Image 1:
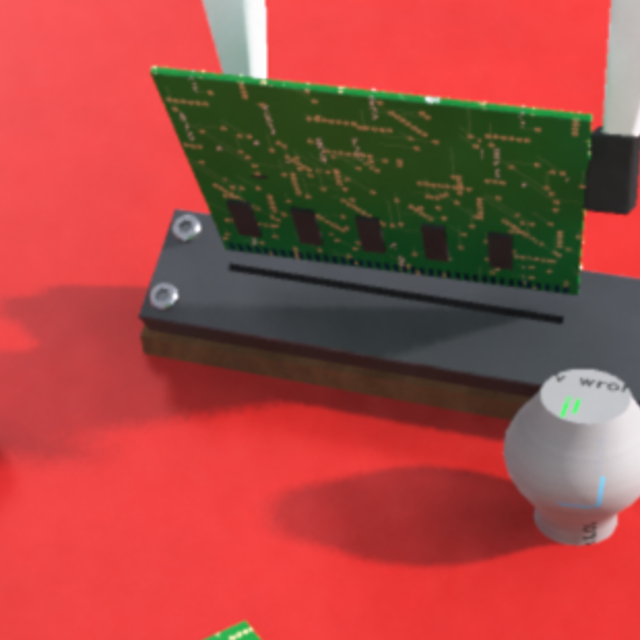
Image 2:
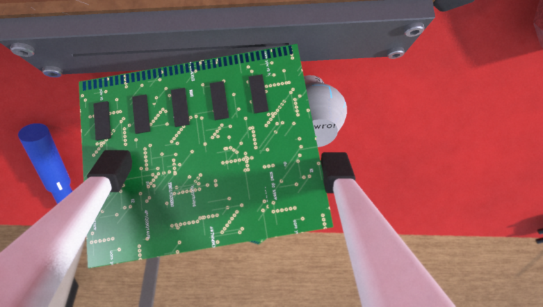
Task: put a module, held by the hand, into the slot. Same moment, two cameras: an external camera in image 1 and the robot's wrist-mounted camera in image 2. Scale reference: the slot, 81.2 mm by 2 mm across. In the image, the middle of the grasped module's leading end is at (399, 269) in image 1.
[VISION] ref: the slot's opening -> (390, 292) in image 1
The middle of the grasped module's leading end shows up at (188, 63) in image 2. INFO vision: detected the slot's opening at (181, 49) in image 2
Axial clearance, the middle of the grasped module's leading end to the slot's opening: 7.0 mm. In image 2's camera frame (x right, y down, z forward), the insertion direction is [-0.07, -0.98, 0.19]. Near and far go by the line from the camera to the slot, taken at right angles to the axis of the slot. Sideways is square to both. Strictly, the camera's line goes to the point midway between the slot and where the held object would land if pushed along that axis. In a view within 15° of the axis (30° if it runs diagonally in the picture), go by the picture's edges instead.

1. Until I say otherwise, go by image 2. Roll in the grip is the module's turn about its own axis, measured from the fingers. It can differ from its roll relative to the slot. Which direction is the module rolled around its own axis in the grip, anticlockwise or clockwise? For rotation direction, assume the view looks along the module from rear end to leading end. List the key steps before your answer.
Across its leading end, its midline runs from (84, 81) to (292, 45)
Square in the fingers, that would run from (80, 77) to (291, 49)
So it's rolled about 4° anticlockwise
Answer: anticlockwise
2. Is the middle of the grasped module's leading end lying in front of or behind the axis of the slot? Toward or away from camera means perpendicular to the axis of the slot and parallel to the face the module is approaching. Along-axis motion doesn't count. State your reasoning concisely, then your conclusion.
Image 2: leading end at (188, 63), slot at (181, 49)
Image 1: leading end at (399, 269), slot at (390, 292)
Let g be the gap along the axis, d the offset away from image 2's camera, and s the offset to the right in image 2
s ≈ 2.2 mm
In image 2 it looks 4.7 mm out along the axis: 0.89 g + 0.46 d = 4.7
In image 1 it looks 3.9 mm out along the axis: 0.48 g - 0.6 d - 0.64 s = 3.9
Solving: g = 7.0 mm, d = -3.3 mm
Answer: in front
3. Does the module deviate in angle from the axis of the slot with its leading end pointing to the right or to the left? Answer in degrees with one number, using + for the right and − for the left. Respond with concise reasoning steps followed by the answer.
Leading end at (188, 63)
50 mm back along its center line: (204, 198)
If it were straight, that would be at (192, 200)
The difference has a component of 12.4 px to the right
At about 3.03 px/mm, that's 12.4 / 3.03 = 4.1 mm
Its rear end leans asin(4.1 / 50) = 5° that way, so its leading end points to the left
Answer: -5
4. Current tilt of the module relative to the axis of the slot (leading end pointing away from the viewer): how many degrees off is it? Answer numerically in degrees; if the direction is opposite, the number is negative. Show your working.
If it were straight, the module would be seen about 65° from end-on
It's seen about 62° from end-on
Its rear end leans 65 - 62 = 3° toward the viewer, so its leading end points away from the viewer
Answer: +3
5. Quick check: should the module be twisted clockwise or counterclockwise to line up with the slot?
clockwise
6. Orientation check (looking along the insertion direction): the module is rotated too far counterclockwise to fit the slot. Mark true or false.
True
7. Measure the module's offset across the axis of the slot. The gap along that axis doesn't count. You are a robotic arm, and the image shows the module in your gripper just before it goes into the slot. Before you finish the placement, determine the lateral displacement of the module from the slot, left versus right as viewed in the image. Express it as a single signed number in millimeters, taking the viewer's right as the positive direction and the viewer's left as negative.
+2.2 mm
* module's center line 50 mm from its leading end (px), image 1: (375, 143)
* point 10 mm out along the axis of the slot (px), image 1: (381, 272)
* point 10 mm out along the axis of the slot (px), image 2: (182, 74)
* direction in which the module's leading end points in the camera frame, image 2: [-0.16, -0.96, 0.22]
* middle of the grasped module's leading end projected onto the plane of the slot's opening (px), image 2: (187, 45)
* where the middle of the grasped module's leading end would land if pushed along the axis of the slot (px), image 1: (404, 283)
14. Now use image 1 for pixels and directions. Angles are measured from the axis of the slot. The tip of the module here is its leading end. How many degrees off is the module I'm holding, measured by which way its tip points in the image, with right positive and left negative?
-5°
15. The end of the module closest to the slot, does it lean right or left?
It leans left.
